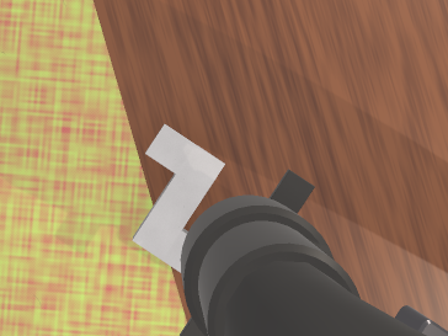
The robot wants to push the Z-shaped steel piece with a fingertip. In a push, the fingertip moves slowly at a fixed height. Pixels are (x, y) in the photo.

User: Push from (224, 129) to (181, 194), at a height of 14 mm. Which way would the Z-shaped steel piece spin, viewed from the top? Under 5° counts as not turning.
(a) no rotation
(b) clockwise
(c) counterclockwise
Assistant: a
